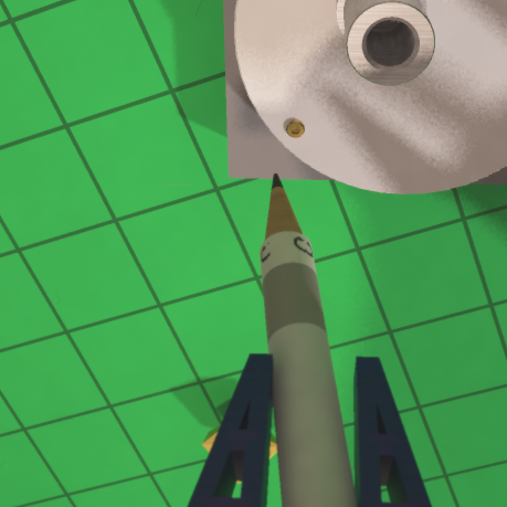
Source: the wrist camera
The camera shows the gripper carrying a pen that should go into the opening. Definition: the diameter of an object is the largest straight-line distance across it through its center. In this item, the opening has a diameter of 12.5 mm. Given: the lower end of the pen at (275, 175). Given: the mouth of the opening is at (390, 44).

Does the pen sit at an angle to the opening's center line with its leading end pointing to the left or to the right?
Left

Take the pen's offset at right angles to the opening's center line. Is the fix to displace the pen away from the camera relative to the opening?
No

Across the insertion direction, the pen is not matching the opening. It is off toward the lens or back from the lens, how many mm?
Back from the lens, 23.2 mm.

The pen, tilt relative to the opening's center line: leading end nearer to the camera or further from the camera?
Nearer

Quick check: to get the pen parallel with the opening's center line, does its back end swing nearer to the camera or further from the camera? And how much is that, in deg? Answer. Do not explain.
11 deg nearer
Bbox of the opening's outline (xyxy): [366, 21, 415, 67]
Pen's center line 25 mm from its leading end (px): (285, 252)
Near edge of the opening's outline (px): (390, 21)
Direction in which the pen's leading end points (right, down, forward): [-0.13, -0.52, 0.85]
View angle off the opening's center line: 19 deg
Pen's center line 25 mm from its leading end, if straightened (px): (267, 235)
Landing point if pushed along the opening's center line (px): (282, 130)
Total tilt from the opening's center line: 13 deg
